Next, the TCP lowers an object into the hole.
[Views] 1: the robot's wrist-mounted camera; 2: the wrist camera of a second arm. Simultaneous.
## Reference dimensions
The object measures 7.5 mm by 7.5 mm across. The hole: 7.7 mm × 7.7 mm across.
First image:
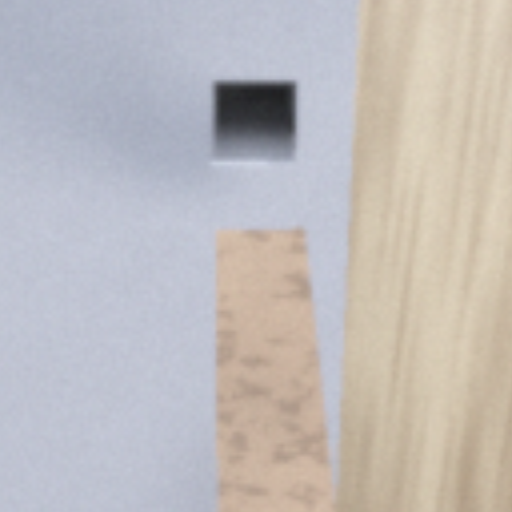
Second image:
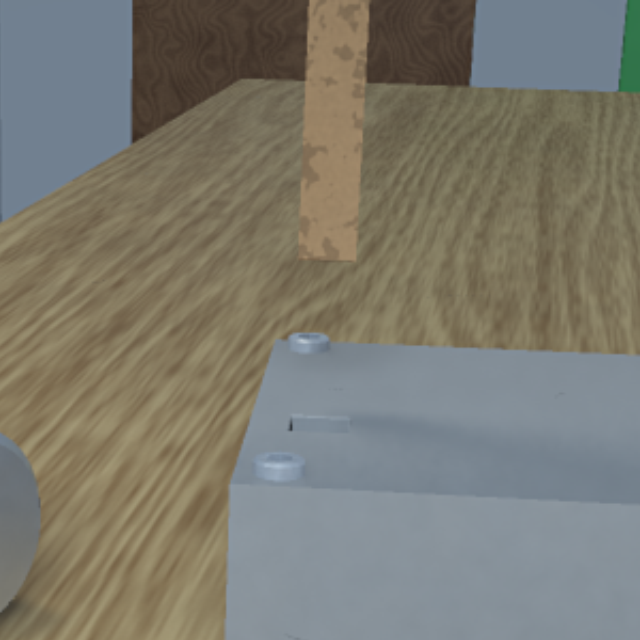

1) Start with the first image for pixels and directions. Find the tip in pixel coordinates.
(260, 269)
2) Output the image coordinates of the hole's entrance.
(254, 123)
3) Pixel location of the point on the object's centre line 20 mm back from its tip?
(266, 371)
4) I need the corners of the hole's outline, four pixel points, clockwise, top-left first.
(213, 82), (296, 83), (294, 163), (212, 162)
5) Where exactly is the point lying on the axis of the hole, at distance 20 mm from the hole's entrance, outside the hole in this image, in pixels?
(258, 199)
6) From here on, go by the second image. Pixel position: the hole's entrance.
(319, 424)
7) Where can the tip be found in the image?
(327, 256)
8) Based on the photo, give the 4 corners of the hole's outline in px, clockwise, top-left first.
(292, 415), (349, 418), (347, 432), (288, 430)
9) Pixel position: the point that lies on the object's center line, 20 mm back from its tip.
(334, 100)
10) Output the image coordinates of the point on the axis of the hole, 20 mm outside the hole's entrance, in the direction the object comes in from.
(326, 274)
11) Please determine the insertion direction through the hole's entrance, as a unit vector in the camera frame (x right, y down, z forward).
[-0.02, 0.93, 0.36]
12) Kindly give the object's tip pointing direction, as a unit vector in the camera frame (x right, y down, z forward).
[-0.02, 0.93, 0.36]
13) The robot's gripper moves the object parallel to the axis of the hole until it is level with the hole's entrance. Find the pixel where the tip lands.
(319, 413)
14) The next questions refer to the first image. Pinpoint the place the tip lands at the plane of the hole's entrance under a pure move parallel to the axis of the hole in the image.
(255, 182)
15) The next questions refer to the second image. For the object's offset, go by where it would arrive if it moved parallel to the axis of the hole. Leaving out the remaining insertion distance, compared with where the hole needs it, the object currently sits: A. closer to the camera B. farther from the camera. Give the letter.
B
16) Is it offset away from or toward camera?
Away
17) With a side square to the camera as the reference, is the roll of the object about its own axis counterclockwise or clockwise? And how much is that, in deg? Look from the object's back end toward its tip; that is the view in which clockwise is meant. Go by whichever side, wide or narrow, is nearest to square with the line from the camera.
clockwise, 1°
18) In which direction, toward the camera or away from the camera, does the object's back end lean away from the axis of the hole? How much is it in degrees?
0°
